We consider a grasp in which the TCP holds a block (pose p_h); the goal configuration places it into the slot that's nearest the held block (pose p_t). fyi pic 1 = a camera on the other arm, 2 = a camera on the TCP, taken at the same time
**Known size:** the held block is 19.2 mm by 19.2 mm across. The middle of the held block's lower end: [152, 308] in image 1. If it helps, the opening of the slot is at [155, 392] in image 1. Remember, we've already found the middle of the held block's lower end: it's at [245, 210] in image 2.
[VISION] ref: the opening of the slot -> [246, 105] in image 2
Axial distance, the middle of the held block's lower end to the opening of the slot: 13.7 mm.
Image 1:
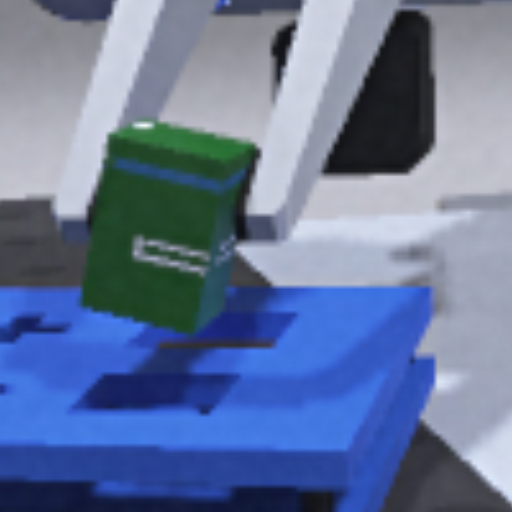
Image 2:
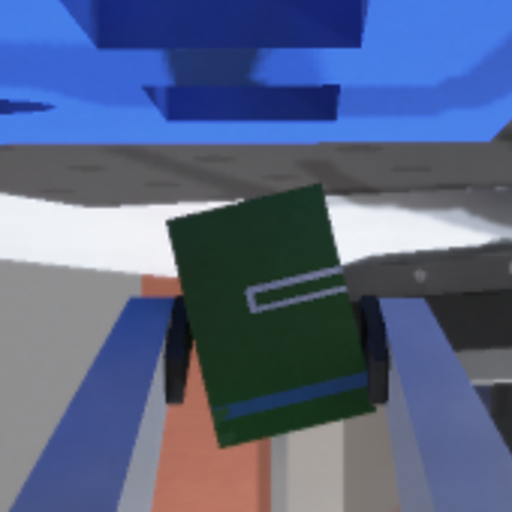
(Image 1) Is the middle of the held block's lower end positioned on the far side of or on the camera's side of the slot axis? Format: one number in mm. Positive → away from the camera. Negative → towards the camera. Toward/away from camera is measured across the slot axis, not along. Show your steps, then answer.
Image 1: leading end at [152, 308], slot at [155, 392]
Image 2: leading end at [245, 210], slot at [246, 105]
Let g be the gap along the axis, d the offset away from image 1's camera, and s the offset to the right in image 1
s ≈ 0.2 mm
In image 1 it looks 13.5 mm out along the axis: 0.96 g + 0.26 d = 13.5
In image 2 it looks 13.2 mm out along the axis: 0.98 g - 0.18 d - 0.06 s = 13.2
Solving: g = 13.7 mm, d = 1.3 mm
Answer: 1.3
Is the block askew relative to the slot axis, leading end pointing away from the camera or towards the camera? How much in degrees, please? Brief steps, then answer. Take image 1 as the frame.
If it were straight, the block would be seen about 77° from end-on
It's seen about 74° from end-on
Its back end leans 77 - 74 = 3° towards the camera, so its leading end points away from the camera
Answer: Away, 3 deg
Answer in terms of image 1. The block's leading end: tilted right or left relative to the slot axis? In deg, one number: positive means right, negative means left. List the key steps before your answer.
Leading end at [152, 308]
20 mm back along its center line: [174, 189]
If it were straight, that would be at [145, 186]
The difference has a component of 28.7 px right
At about 6.31 px/mm, that's 28.7 / 6.31 = 4.5 mm
Its back end leans asin(4.5 / 20) = 13° that way, so its leading end points left
Answer: -13
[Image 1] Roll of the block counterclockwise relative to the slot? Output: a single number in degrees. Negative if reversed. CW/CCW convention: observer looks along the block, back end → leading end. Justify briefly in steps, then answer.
Across its leading end, its midline runs from [96, 294] to [209, 322]
Matched to the slot, that would run from [96, 295] to [209, 322]
So it's rolled about 2° clockwise
Answer: -2
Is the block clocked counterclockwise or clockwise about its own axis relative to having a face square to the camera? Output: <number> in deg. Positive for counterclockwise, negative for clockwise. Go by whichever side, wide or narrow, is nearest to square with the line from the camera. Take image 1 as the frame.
-14
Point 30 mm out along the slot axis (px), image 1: [145, 210]
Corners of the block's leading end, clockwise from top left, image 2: [164, 219], [321, 182], [315, 202], [179, 234]
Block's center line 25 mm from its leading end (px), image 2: [291, 400]
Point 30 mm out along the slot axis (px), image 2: [245, 337]
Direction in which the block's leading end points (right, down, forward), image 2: [-0.23, -0.97, 0.03]
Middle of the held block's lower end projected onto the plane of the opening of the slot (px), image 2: [245, 103]
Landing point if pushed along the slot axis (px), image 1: [157, 390]
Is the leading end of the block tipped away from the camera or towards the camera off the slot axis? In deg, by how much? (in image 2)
Away, 1 deg
